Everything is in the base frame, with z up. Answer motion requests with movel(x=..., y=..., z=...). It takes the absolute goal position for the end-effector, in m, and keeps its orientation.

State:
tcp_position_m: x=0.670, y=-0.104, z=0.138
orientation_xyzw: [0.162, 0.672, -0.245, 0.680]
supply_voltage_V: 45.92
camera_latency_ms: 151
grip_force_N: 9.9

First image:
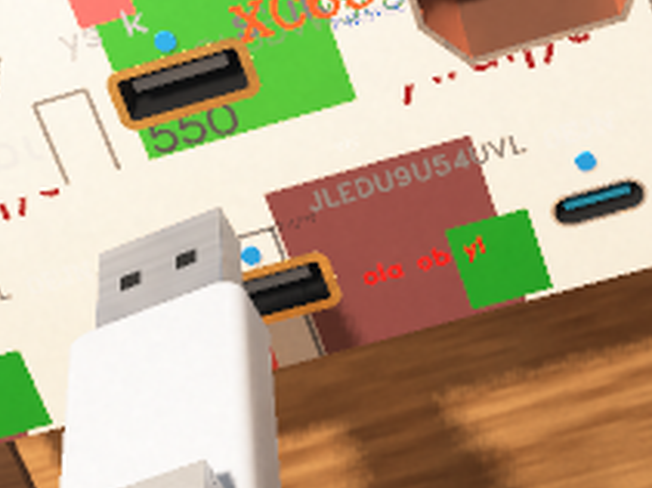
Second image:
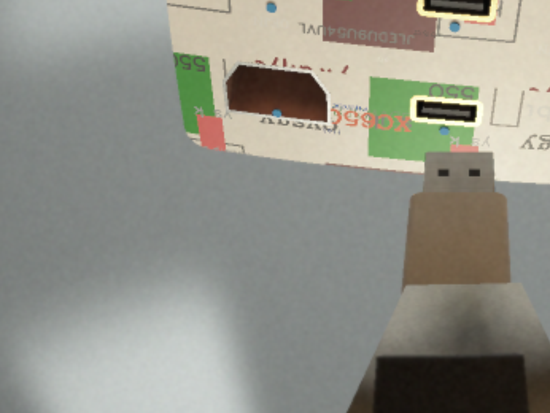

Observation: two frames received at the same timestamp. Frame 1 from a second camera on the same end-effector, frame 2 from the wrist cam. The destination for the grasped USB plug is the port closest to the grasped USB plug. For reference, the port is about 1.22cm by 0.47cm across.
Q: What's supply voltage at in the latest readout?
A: 45.92 V
